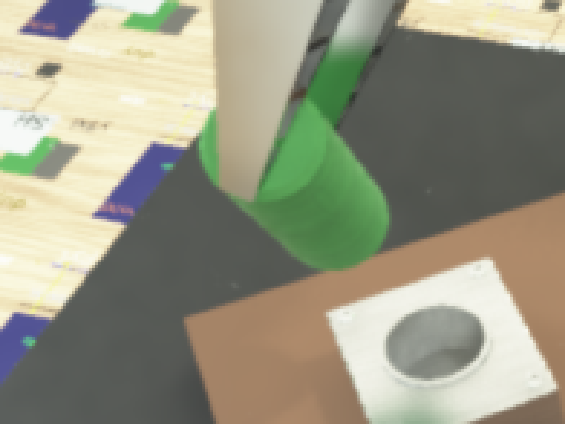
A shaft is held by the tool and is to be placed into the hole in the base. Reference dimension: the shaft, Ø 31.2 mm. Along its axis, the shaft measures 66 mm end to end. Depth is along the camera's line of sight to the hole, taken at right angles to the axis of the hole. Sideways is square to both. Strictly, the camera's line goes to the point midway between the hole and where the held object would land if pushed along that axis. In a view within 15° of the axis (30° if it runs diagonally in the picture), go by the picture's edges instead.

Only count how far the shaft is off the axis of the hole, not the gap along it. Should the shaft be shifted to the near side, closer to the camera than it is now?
Yes
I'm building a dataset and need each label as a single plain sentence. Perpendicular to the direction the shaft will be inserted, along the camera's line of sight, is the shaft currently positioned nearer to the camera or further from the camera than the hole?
It is positioned further from the camera.
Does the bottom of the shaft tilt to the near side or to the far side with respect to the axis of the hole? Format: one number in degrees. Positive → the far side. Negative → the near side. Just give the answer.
27
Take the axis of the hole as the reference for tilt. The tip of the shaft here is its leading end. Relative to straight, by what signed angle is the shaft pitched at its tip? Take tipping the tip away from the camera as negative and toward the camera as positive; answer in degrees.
-27°
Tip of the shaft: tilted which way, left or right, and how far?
9° to the right
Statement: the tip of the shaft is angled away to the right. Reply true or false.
true
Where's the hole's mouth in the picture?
(435, 341)
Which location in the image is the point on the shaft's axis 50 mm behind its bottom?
(281, 162)
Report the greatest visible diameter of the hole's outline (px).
103 px
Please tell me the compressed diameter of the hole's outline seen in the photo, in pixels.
73 px
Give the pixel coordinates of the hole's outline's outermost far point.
(423, 307)
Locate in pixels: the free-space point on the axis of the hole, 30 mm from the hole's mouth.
(415, 275)
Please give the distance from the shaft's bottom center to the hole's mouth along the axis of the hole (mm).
43.6 mm
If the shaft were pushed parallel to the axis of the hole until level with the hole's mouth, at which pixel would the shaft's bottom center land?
(372, 321)
